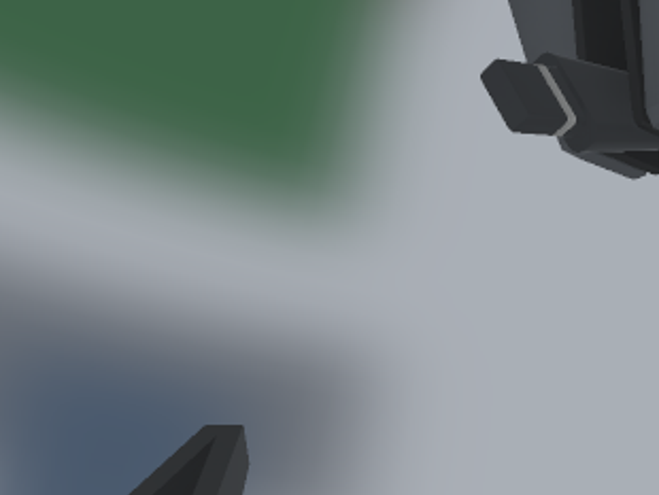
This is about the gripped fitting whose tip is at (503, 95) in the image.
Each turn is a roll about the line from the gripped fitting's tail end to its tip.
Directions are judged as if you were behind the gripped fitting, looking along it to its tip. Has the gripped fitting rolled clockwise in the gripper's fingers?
yes
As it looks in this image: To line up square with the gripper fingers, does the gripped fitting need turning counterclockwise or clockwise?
clockwise
